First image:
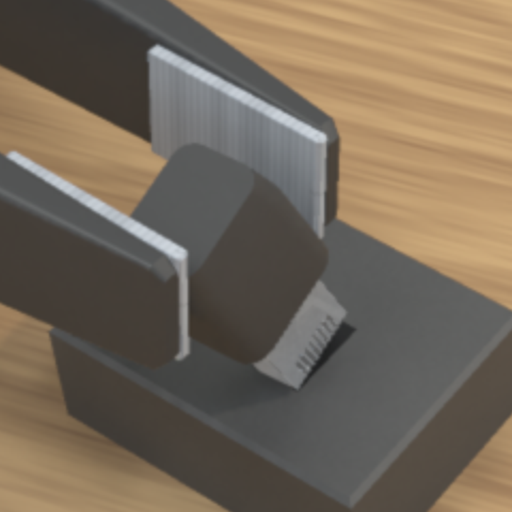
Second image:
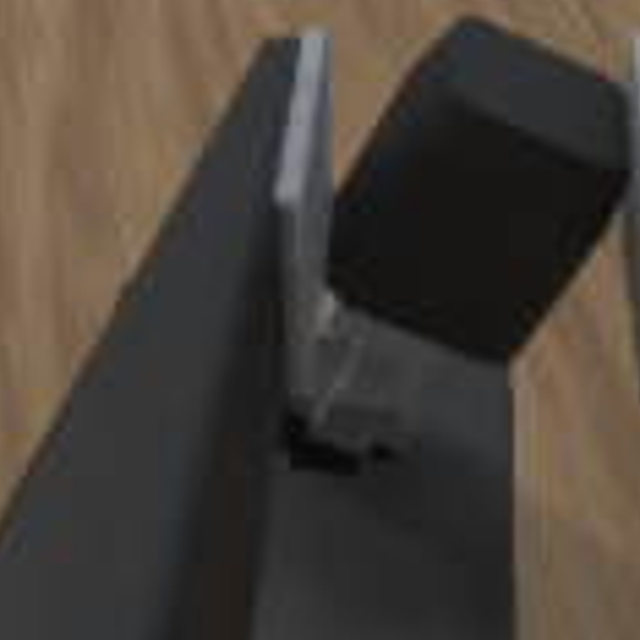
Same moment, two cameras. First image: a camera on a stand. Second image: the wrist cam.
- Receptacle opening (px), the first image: (305, 347)
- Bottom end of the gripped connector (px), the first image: (302, 341)
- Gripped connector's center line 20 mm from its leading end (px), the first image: (241, 272)
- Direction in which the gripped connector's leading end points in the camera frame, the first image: [0.31, 0.49, 0.81]
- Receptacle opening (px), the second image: (327, 428)
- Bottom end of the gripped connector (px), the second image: (341, 403)
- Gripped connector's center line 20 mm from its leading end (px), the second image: (447, 241)
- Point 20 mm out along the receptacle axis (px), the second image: (347, 232)
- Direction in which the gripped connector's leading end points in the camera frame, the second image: [-0.47, 0.69, 0.55]
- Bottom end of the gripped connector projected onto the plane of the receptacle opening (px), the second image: (338, 425)
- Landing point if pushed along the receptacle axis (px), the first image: (304, 354)

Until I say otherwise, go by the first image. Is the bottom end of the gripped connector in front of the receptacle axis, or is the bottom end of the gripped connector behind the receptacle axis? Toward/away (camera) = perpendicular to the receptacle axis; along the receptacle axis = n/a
In front

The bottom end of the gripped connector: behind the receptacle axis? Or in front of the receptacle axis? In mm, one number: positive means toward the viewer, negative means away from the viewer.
1.0

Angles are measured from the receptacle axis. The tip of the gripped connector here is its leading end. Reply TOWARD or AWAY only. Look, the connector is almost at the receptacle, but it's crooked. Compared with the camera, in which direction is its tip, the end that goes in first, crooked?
AWAY

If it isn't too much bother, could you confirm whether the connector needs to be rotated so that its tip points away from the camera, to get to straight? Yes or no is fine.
No

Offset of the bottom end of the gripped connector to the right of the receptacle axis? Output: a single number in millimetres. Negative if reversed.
-0.2

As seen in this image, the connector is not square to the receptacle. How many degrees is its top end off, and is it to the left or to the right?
18.3 degrees, to the left

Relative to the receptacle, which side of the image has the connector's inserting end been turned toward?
Right

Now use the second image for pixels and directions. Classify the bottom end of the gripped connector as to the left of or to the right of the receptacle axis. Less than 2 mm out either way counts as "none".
none
